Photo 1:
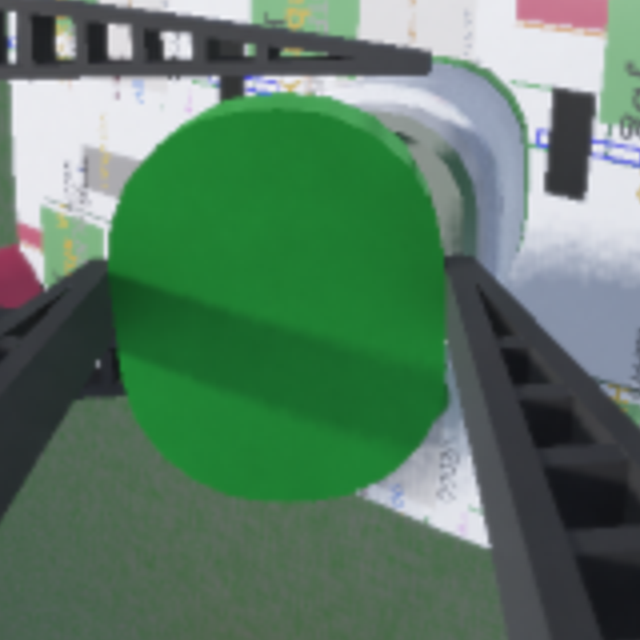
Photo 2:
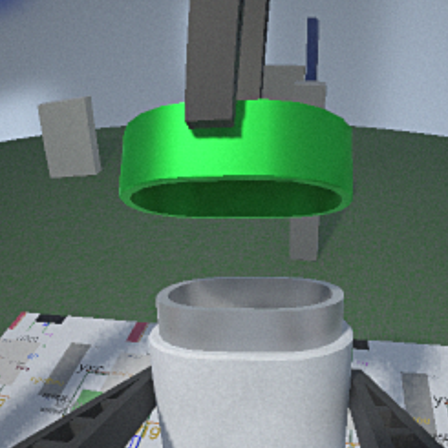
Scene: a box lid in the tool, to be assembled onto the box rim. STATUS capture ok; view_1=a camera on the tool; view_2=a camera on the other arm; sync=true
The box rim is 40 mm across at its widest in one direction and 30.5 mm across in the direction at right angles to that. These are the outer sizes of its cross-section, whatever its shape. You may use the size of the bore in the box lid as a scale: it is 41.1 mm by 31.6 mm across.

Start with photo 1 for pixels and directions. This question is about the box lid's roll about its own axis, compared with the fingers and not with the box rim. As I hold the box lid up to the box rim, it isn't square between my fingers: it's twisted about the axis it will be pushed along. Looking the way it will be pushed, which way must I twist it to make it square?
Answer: Clockwise
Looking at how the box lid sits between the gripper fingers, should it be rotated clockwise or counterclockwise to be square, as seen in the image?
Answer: Clockwise
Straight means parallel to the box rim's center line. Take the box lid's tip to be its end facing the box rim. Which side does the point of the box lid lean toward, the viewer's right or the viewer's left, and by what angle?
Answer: The viewer's left, 15°
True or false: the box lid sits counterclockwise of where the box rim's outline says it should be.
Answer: True.
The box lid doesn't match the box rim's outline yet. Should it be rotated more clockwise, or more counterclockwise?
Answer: It should be rotated more clockwise.
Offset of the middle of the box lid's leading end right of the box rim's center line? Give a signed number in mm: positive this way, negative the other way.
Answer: -5
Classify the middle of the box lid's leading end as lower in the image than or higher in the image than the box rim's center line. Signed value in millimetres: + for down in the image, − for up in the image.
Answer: -2
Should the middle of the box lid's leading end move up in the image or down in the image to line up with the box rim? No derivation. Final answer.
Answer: down
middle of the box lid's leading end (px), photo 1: [287, 280]
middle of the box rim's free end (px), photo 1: [367, 253]
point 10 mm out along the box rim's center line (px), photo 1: [348, 276]
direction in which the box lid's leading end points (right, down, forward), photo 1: [0.00, -0.20, 0.98]
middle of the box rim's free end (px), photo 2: [250, 291]
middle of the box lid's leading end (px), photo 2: [236, 201]
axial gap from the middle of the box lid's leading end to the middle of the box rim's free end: 19 mm
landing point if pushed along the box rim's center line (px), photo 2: [237, 296]
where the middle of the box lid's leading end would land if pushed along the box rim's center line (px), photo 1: [332, 237]
